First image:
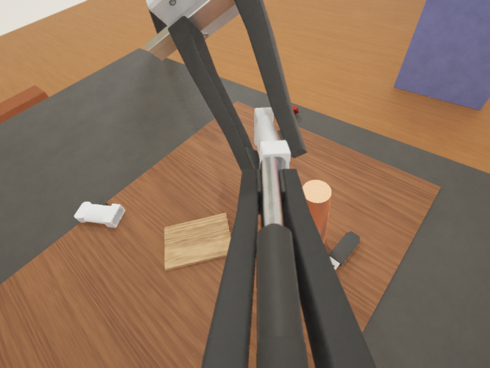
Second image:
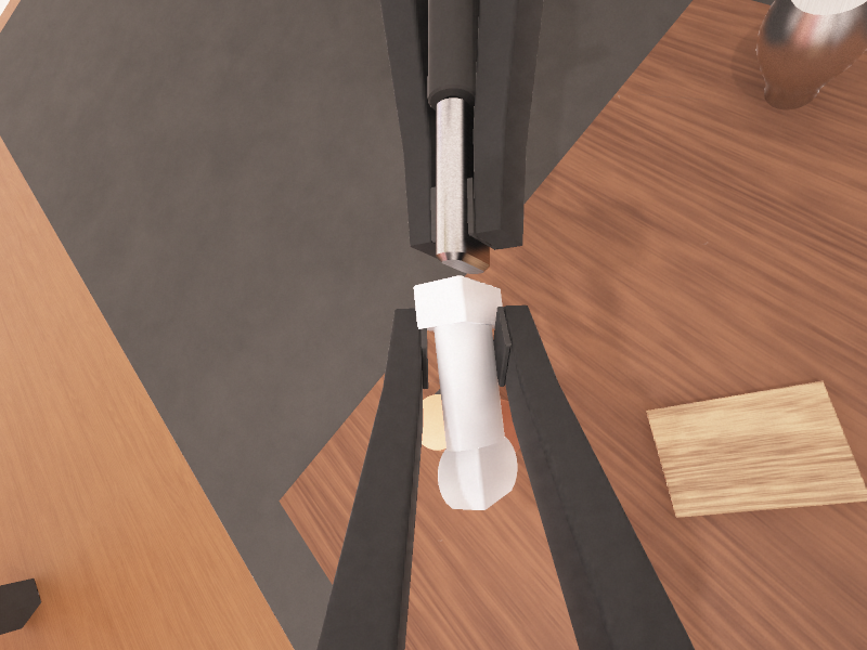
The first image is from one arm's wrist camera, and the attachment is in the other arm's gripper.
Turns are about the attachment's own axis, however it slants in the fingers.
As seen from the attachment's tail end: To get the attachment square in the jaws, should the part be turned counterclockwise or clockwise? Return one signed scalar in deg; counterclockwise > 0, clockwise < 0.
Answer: -31
